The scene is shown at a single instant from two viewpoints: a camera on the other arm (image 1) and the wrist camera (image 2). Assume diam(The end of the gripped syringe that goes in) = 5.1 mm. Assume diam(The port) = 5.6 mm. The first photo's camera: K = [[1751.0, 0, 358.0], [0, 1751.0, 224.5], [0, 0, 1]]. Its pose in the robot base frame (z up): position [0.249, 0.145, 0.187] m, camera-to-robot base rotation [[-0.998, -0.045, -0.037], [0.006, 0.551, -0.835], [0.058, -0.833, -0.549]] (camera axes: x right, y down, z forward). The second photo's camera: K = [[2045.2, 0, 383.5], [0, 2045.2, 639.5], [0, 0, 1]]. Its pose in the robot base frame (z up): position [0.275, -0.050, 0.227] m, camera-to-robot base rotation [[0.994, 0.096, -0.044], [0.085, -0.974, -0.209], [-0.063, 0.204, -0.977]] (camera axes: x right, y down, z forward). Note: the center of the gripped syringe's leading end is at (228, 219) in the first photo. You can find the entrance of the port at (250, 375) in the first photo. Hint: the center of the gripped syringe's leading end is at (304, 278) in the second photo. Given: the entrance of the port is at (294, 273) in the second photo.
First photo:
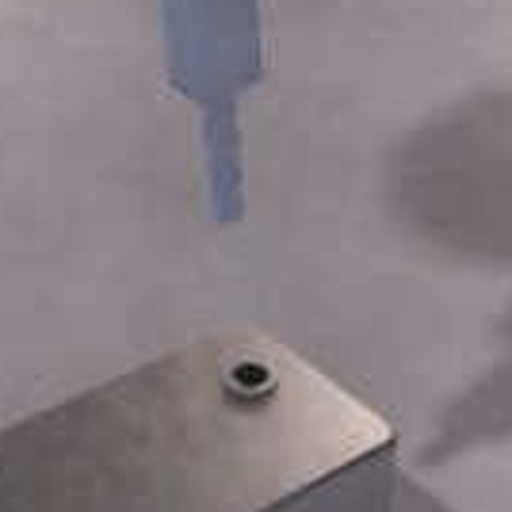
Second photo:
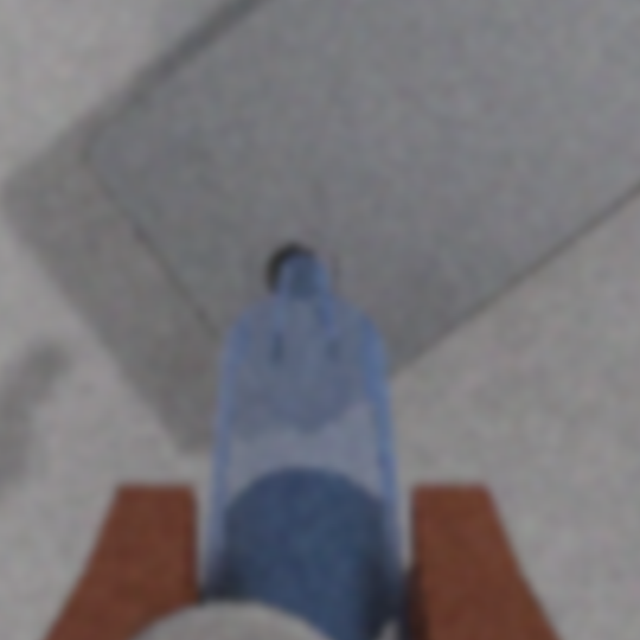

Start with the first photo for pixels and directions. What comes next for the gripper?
Swing the gripped syringe's rear end 6° to the right and 18° toward the viewer, pivoting on its leading end. Shift the gripped syringe 0.0038 m to the right and 0.0006 m away from the viewer. Then guide it straight in.
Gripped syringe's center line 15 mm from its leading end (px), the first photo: (218, 113)
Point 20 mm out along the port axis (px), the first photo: (254, 263)
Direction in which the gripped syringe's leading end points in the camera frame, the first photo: [0.07, 0.96, 0.27]
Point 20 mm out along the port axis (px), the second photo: (269, 279)
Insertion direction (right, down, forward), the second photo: [0.06, -0.20, 0.98]
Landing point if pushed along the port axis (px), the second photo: (333, 269)
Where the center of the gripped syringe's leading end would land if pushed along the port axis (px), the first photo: (224, 377)
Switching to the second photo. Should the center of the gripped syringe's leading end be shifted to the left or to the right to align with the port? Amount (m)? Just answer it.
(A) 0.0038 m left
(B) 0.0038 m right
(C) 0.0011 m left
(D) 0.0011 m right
A
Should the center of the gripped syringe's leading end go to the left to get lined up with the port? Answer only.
Yes
